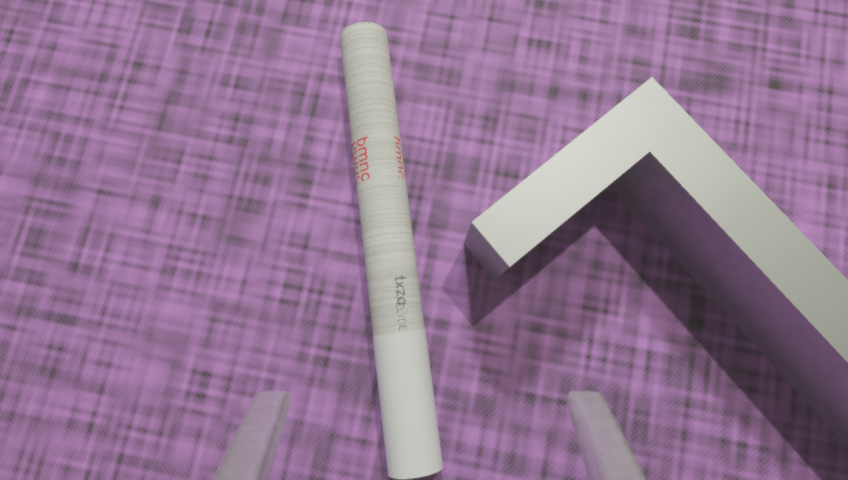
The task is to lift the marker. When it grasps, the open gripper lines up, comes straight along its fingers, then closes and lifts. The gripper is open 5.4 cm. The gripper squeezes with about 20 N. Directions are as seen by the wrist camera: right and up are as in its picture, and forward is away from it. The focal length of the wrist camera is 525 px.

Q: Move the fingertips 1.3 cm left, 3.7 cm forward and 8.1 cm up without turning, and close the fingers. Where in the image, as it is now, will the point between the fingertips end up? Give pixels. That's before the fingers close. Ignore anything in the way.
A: (377, 52)

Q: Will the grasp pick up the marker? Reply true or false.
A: false

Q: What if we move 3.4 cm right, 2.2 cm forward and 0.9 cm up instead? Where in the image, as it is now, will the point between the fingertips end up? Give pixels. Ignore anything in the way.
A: (573, 333)

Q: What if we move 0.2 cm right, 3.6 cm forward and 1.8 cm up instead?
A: (433, 290)

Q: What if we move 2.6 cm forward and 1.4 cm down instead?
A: (427, 424)
